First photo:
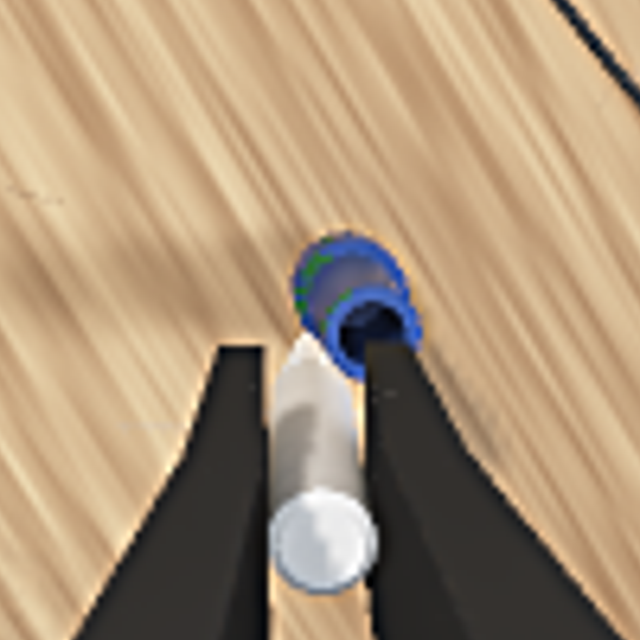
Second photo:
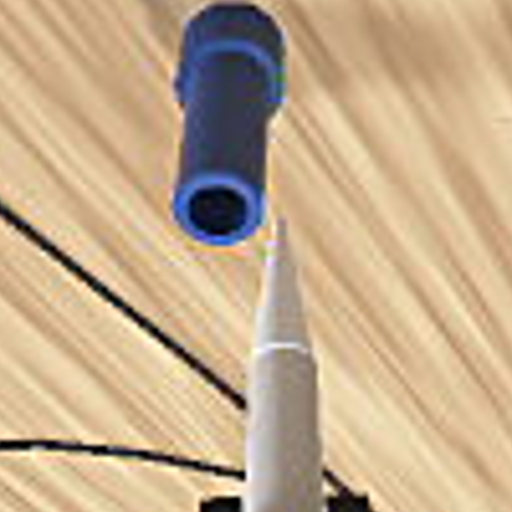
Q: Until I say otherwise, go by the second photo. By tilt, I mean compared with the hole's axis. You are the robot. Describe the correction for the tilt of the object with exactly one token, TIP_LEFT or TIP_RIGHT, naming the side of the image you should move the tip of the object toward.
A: TIP_RIGHT
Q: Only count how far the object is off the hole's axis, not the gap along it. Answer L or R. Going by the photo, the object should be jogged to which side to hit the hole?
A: L
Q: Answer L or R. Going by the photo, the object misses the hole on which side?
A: R
